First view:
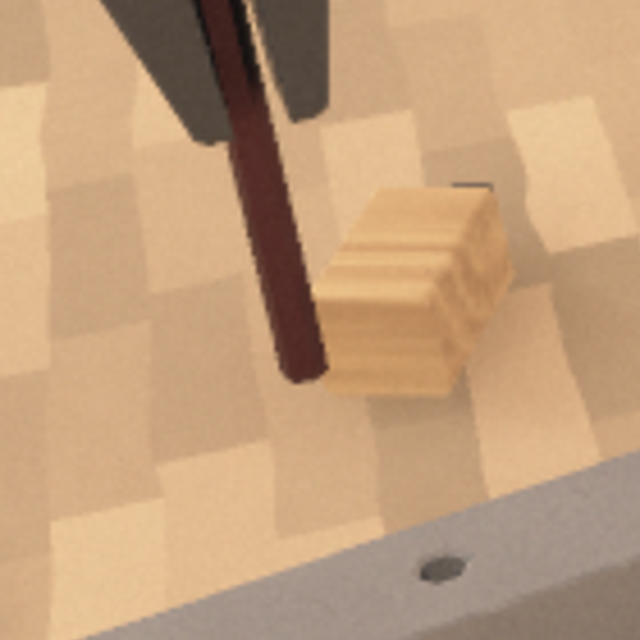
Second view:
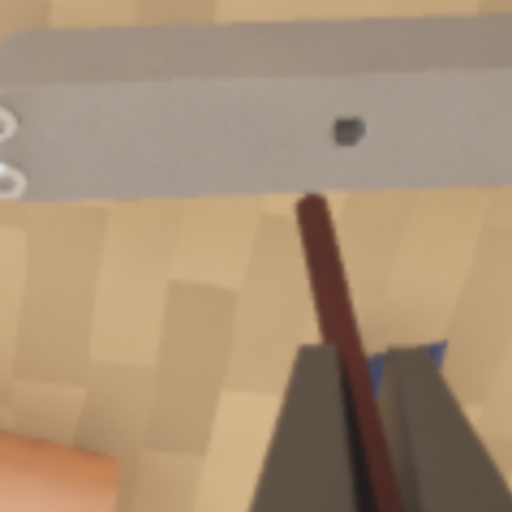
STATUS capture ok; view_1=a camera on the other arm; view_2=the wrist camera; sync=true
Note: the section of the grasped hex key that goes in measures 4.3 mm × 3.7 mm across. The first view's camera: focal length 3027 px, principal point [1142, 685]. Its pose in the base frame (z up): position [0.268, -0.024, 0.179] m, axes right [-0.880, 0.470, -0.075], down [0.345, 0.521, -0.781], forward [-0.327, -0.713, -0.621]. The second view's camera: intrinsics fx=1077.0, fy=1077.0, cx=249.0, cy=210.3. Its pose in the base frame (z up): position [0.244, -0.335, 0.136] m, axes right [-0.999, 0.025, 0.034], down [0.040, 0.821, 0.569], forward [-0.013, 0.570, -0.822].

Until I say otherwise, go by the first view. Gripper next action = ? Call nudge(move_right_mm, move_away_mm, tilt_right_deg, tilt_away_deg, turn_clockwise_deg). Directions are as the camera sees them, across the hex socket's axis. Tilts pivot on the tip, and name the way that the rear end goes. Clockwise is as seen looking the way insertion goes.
nudge(7.1, -2.8, -3, 0, -17)
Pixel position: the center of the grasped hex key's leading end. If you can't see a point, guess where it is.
[305, 373]
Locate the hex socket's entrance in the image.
[442, 565]
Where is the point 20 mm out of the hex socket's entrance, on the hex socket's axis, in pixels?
[393, 385]
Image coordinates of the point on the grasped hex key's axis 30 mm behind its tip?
[233, 66]
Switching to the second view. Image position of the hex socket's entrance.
[348, 133]
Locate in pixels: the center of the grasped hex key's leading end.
[311, 206]
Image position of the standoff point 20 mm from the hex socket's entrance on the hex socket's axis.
[368, 223]
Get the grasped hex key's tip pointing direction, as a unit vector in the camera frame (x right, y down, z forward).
[-0.08, -0.57, 0.82]
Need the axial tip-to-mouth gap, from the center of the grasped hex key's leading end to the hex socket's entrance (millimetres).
22 mm
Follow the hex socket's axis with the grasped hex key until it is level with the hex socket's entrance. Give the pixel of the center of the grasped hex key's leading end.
[297, 109]
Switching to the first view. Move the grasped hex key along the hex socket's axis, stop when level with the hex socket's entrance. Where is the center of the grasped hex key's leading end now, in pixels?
[362, 568]
